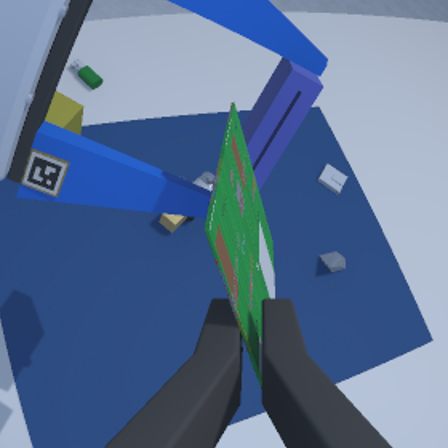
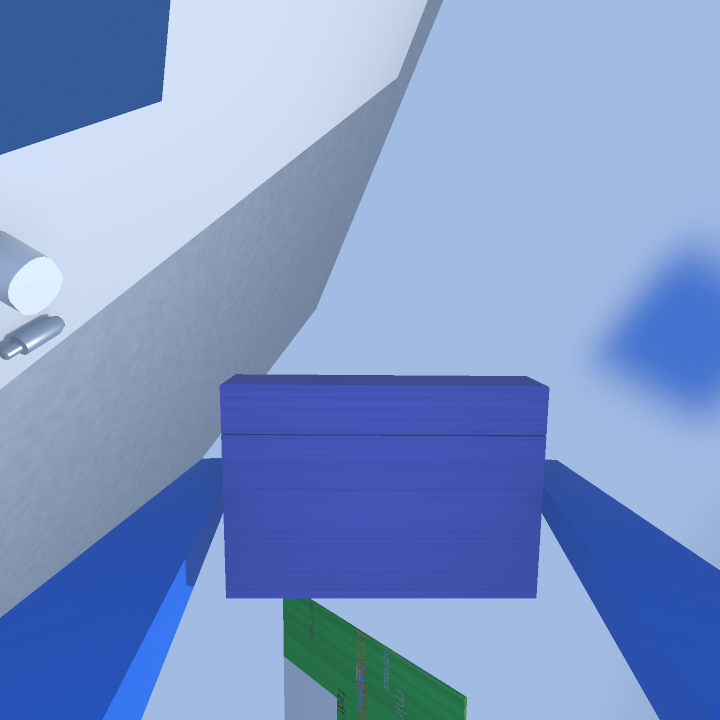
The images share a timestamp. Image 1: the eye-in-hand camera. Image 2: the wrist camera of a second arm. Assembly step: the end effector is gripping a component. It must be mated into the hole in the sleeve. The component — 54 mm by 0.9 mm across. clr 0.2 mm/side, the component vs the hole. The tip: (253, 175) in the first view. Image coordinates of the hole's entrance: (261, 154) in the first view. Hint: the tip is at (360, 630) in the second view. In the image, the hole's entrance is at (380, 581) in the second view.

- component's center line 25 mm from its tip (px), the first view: (252, 208)
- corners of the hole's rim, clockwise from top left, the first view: (297, 92), (300, 94), (229, 212), (226, 210)
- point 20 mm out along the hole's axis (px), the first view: (261, 176)
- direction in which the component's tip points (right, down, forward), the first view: [0.00, -0.51, 0.86]
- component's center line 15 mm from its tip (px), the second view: (359, 690)
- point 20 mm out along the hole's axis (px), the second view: (379, 662)
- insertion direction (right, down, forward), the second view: [0.01, -0.99, -0.13]
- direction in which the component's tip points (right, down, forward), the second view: [0.01, -0.99, -0.13]
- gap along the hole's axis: 11.6 mm
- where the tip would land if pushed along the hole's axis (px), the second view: (360, 583)
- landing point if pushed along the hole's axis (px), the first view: (253, 163)
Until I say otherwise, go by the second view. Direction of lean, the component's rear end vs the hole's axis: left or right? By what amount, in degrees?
0°
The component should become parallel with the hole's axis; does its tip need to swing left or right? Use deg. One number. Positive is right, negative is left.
0
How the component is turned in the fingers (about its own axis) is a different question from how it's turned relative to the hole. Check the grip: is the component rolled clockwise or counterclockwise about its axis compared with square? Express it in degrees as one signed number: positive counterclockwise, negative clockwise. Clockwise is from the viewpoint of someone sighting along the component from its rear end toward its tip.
14
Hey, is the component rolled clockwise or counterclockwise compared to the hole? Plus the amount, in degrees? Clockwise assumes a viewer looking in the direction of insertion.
counterclockwise, 43°
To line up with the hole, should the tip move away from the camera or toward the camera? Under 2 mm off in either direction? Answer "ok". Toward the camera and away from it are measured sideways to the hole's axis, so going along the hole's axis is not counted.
ok
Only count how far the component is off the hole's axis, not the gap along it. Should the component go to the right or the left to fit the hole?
It should go to the right.
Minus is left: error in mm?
-4.4 mm
